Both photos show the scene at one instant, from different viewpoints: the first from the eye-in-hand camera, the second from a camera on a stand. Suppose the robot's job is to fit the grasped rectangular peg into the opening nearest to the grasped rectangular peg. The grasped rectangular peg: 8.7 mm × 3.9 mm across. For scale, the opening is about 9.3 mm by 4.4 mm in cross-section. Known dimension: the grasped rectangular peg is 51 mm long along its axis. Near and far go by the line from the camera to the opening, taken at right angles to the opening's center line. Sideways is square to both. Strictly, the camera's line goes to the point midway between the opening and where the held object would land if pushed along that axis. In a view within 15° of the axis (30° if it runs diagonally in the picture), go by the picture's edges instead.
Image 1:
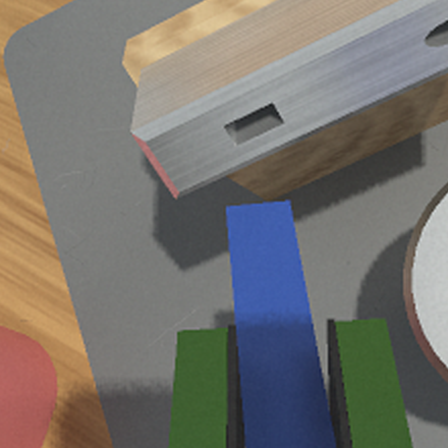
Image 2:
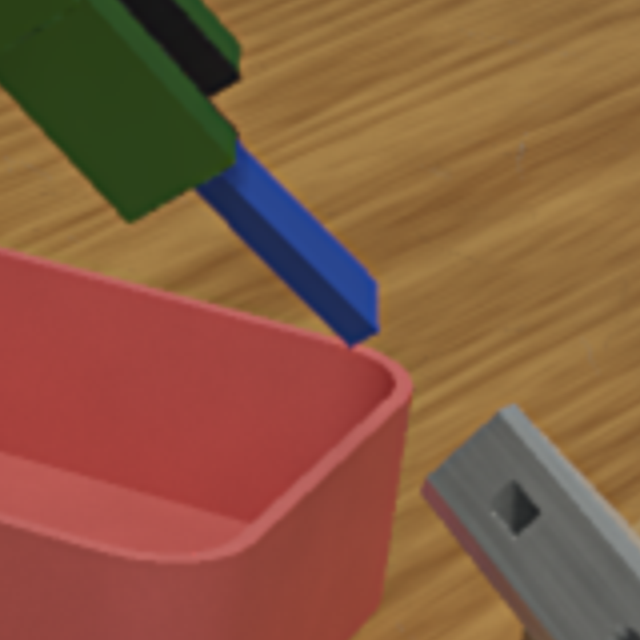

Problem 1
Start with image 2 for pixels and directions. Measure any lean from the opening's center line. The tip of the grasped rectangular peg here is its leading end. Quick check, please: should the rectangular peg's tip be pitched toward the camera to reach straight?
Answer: Yes
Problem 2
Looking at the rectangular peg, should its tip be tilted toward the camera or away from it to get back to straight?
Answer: toward
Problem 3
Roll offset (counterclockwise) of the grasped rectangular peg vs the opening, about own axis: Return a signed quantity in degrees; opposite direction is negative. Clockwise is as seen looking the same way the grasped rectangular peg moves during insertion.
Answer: -24
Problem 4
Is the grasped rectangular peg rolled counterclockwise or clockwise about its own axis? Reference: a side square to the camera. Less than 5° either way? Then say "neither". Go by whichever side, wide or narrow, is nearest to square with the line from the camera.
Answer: Clockwise
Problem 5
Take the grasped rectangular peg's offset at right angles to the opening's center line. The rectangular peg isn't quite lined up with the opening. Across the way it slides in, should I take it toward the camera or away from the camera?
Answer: away
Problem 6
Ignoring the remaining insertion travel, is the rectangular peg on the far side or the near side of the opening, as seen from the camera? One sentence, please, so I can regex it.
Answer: It is on the near side.
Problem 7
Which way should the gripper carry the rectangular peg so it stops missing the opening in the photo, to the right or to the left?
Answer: It should carry it to the left.
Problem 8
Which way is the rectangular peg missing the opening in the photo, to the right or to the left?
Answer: It's missing it to the right.
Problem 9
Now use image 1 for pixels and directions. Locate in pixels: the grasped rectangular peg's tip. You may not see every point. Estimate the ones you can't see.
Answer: [258, 215]
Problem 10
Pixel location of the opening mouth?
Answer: [254, 124]
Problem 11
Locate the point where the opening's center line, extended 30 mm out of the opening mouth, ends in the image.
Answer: [259, 224]
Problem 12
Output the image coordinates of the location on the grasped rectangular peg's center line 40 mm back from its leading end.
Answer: [287, 428]
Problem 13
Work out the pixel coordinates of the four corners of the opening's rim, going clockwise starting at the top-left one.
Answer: [223, 126], [272, 102], [284, 123], [235, 146]
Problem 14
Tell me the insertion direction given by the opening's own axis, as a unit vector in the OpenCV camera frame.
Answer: [-0.01, -0.55, 0.84]
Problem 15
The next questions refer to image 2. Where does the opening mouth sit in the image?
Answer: [513, 508]
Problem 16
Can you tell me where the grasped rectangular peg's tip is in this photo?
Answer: [364, 315]
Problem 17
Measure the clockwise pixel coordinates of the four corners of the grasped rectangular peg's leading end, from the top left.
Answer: [349, 297], [377, 281], [379, 332], [350, 349]
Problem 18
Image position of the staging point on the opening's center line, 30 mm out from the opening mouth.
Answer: [354, 342]
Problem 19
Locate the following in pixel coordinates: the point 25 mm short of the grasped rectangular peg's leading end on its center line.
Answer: [225, 175]
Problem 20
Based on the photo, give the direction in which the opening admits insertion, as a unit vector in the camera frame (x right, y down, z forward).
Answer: [0.63, 0.67, 0.39]
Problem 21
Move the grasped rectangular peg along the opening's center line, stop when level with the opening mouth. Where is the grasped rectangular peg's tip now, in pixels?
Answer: [536, 495]
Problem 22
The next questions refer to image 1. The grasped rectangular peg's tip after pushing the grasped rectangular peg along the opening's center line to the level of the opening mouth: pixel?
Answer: [252, 107]
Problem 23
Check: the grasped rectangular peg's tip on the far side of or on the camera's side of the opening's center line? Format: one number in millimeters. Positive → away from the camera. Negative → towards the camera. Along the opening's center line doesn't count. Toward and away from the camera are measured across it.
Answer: -3.2
